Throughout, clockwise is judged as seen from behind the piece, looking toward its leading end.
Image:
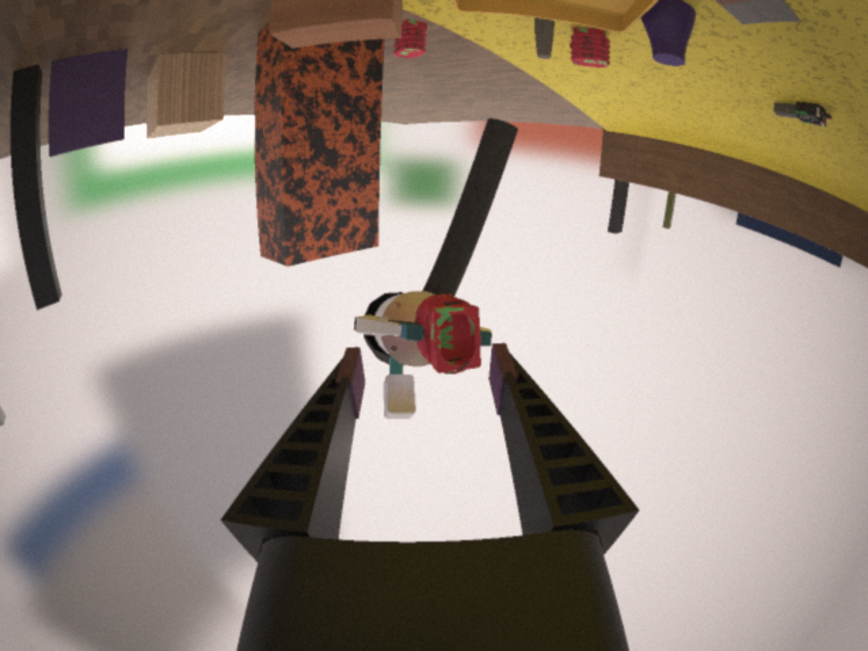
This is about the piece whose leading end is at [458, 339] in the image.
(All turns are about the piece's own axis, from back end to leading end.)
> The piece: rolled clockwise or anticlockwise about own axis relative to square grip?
Clockwise
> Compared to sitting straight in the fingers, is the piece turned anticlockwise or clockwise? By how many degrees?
Clockwise, 11°
